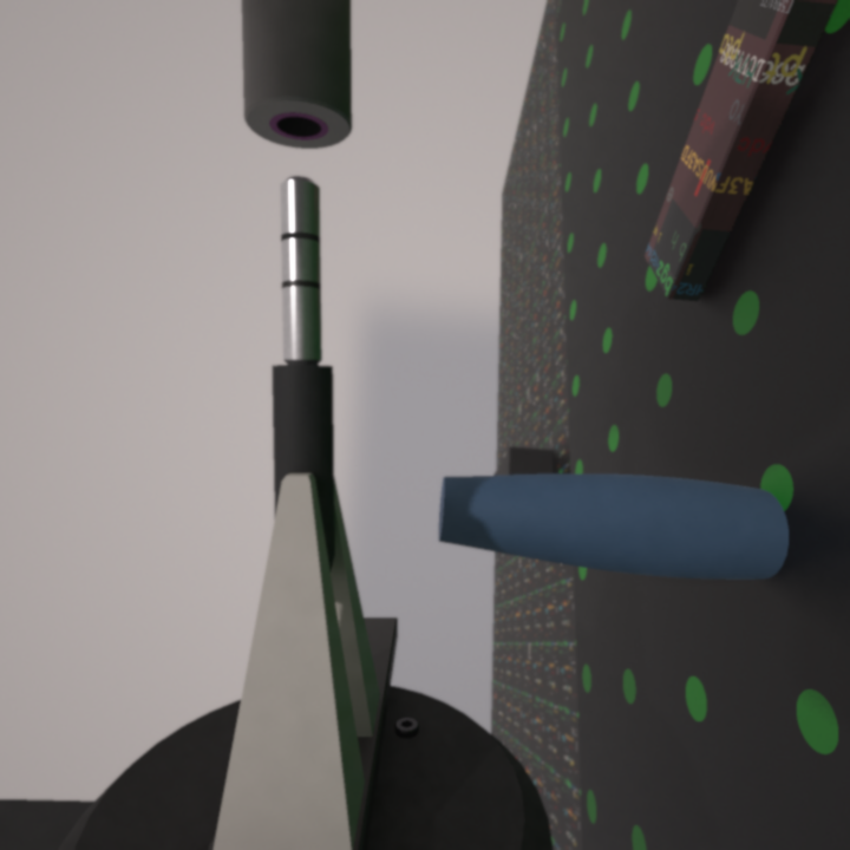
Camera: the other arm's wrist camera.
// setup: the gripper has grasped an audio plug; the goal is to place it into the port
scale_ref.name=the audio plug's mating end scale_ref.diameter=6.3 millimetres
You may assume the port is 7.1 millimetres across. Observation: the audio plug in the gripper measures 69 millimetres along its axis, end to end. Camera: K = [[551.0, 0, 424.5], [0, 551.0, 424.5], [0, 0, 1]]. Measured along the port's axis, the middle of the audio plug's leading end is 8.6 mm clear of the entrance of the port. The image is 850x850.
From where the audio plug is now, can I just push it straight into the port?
Yes. It's lined up and straight, so slide it straight in.
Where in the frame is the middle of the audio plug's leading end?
(300, 181)
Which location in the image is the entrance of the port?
(299, 126)
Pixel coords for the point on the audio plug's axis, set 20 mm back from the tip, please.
(301, 305)
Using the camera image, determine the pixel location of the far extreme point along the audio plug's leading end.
(300, 186)
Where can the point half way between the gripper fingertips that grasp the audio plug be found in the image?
(309, 467)
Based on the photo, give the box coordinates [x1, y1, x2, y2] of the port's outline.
[276, 116, 321, 136]
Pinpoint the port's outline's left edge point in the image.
(276, 124)
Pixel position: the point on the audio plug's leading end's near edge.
(299, 176)
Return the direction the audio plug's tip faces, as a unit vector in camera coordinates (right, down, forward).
[0.00, -1.00, -0.06]
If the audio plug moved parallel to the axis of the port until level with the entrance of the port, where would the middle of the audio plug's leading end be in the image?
(299, 126)
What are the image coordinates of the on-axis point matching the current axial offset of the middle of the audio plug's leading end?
(300, 181)
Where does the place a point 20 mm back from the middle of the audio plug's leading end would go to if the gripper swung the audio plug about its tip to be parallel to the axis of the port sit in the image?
(301, 305)
